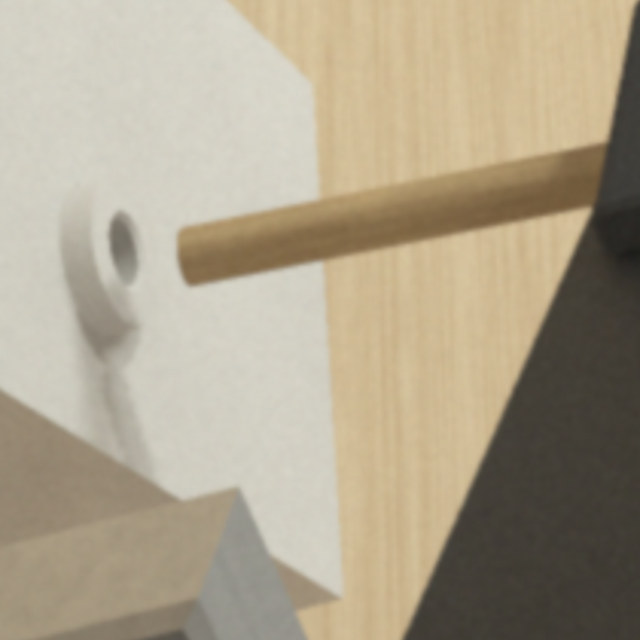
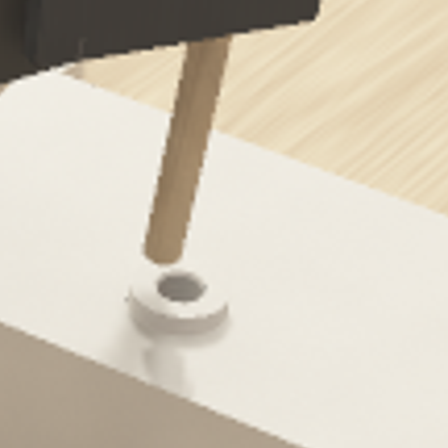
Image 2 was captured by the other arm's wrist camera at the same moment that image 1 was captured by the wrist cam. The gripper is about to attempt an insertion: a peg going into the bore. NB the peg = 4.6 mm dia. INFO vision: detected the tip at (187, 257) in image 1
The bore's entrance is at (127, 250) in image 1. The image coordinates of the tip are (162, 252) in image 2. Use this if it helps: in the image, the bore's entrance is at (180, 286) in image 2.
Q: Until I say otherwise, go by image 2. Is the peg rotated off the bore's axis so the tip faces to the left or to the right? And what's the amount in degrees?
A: 3.8° left
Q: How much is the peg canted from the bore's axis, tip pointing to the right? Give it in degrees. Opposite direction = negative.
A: -3.8
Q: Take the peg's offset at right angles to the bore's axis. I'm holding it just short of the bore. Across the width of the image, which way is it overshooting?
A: To the left.
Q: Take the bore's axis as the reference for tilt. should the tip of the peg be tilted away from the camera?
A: no
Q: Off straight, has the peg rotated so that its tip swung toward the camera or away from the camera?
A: Away from the camera
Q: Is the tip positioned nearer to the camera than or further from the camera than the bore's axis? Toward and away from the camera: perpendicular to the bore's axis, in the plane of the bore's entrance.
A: nearer
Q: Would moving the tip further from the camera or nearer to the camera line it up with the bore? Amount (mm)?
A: 2 mm further
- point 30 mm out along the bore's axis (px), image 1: (495, 152)
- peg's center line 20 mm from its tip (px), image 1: (444, 205)
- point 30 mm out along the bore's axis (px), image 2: (213, 62)
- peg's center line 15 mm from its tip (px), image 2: (185, 147)
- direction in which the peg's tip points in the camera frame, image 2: [-0.10, 0.66, 0.74]
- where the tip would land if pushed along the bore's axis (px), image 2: (156, 292)
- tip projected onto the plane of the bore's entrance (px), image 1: (117, 275)
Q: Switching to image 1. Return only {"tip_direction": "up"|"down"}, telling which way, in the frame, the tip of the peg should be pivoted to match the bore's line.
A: {"tip_direction": "down"}
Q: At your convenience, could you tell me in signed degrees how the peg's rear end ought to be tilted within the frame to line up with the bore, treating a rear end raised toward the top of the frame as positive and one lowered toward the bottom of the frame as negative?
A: +3.5°
